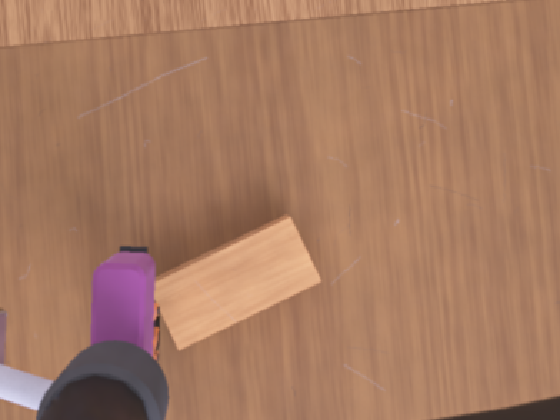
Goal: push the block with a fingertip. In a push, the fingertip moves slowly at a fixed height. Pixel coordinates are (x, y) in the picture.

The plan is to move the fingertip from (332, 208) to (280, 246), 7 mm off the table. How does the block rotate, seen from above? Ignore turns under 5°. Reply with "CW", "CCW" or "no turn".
no turn
